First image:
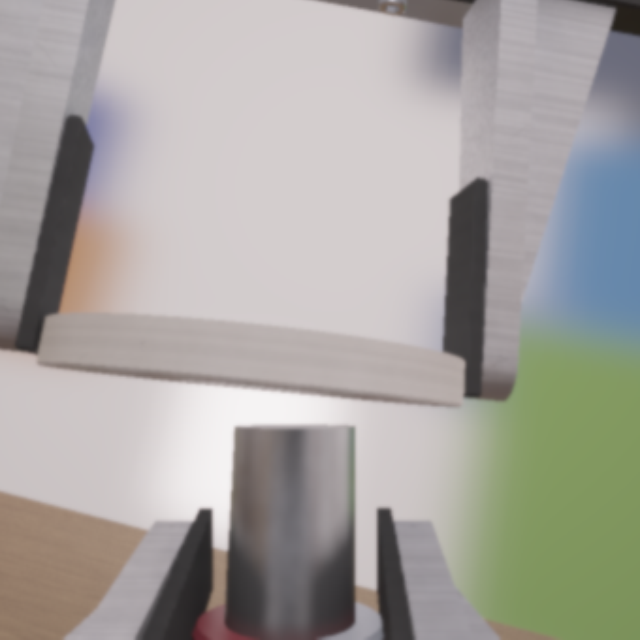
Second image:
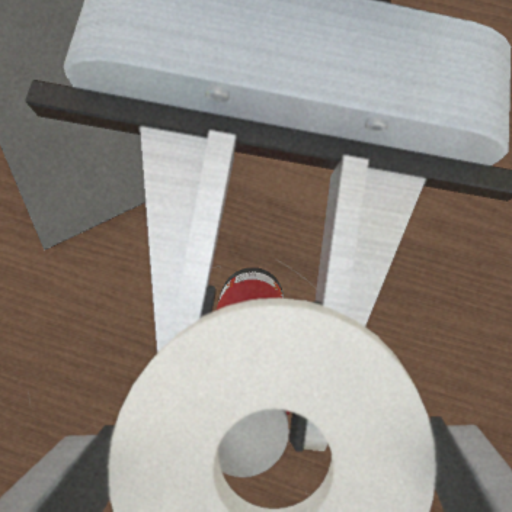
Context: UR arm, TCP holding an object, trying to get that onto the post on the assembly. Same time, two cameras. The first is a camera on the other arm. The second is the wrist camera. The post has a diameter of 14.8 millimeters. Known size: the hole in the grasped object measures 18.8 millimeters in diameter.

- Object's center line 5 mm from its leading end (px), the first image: [259, 346]
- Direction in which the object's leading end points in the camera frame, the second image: [-0.03, 0.01, 1.00]
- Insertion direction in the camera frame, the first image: [-0.01, 0.96, -0.29]

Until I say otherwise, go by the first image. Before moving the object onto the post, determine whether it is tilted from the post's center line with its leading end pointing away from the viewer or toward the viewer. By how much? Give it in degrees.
0.4° toward
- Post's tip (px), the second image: [245, 433]
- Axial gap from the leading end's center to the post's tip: 4 mm

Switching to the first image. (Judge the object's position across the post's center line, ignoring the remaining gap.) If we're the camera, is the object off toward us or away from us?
away from us
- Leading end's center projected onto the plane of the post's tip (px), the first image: [252, 425]
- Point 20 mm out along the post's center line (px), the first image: [298, 262]

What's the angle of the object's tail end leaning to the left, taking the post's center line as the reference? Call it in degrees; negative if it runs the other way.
-5.0

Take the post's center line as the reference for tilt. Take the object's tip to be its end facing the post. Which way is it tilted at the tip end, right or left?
left
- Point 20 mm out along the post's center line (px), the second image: [242, 505]
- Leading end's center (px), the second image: [275, 451]
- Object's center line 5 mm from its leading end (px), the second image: [273, 468]
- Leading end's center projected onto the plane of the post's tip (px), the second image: [274, 438]
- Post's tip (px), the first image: [294, 425]
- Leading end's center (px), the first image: [254, 387]
